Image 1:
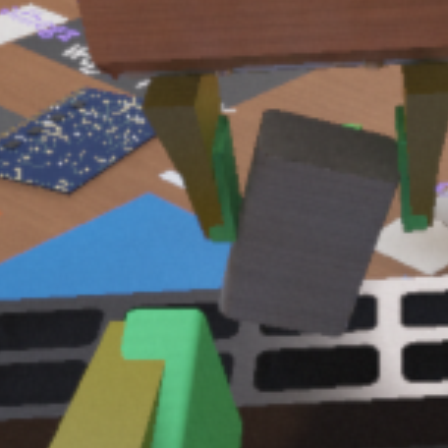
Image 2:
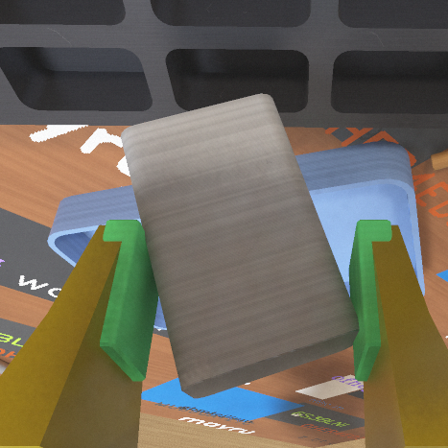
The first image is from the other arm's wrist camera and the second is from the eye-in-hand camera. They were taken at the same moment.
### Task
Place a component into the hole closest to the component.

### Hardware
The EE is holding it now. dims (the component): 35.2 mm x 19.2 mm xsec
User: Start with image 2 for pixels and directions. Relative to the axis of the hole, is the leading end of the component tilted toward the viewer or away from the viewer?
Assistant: toward
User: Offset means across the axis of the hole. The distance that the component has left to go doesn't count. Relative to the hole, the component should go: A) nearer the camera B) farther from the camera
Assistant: B
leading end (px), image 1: (284, 304)
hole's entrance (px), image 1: (317, 367)
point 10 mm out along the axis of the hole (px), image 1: (313, 339)
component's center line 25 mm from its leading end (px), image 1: (303, 239)
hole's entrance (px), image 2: (239, 82)
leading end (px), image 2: (202, 134)
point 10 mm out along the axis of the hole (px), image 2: (237, 109)
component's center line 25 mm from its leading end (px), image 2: (231, 225)
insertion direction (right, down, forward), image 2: [0.00, -0.84, 0.54]
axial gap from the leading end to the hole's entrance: 2.13 cm
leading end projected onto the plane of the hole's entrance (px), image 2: (211, 75)
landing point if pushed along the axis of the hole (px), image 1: (292, 364)
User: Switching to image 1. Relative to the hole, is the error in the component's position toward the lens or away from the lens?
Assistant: Away from the lens
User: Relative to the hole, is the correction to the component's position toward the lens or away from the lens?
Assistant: Toward the lens
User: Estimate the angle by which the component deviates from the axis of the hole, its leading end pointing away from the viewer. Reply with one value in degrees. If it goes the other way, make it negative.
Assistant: 12.7
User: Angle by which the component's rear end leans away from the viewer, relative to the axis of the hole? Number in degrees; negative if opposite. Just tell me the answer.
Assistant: -12.7
